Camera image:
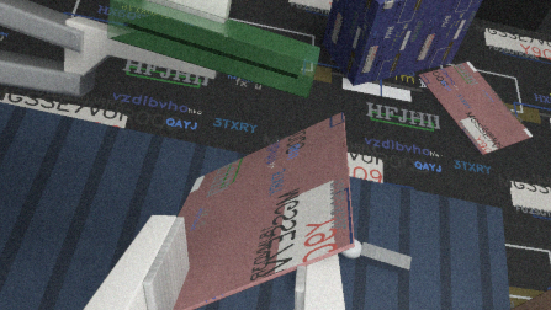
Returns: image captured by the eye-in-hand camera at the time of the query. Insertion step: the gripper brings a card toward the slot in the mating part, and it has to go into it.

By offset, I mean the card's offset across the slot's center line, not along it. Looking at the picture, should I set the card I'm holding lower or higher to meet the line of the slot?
higher

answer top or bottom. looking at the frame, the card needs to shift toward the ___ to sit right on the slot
top

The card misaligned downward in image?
Yes

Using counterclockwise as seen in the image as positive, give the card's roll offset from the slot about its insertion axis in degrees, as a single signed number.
41

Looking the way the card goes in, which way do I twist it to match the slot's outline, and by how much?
Clockwise, 41°

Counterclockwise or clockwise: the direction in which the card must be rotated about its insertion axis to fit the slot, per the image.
clockwise

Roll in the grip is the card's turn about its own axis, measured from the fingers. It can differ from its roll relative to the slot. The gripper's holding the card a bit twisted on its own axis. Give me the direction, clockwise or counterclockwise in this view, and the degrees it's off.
Counterclockwise, 27°

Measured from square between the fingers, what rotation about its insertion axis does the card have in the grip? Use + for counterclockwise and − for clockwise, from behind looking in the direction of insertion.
27°

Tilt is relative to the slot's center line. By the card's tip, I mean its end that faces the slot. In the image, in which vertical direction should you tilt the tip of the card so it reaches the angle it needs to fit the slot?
Down

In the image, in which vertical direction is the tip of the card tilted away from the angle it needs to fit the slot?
Up

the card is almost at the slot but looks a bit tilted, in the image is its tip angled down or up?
its tip is angled up.

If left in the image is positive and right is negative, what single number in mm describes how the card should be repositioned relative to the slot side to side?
+16.1 mm
